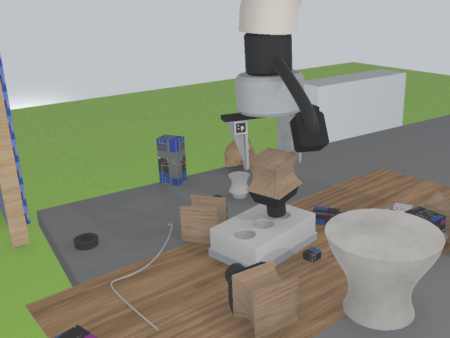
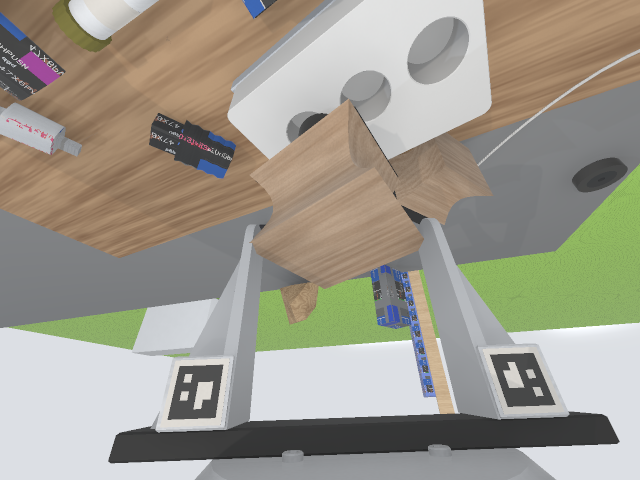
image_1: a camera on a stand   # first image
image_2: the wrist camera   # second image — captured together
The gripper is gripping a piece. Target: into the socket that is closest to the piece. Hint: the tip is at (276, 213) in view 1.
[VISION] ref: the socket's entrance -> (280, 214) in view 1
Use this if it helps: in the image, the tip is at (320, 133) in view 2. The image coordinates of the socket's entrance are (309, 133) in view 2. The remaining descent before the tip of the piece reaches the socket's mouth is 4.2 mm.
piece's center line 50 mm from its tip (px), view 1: (273, 180)
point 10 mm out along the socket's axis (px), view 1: (280, 207)
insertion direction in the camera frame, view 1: [0.04, 0.95, 0.32]
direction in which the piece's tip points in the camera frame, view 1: [0.11, 0.91, 0.39]
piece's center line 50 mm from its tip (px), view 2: (331, 192)
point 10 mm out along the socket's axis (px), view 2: (309, 144)
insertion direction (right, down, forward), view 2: [-0.02, -0.84, 0.54]
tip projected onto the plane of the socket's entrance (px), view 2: (320, 129)
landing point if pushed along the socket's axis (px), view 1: (276, 216)

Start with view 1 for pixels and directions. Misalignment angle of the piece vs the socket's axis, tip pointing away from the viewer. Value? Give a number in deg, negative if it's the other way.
5

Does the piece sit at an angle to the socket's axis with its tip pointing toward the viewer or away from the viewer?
away

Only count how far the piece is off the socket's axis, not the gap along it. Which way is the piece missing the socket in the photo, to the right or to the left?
It's missing it to the left.

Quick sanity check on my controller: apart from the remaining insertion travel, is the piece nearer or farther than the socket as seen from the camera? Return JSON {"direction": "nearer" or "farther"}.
{"direction": "nearer"}

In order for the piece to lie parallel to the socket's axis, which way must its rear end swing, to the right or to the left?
right

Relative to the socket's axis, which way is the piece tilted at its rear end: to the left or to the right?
left

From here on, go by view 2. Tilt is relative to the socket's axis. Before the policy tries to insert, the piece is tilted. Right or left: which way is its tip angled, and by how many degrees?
Left, 5 degrees

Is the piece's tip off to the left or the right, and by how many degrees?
The left, 5°
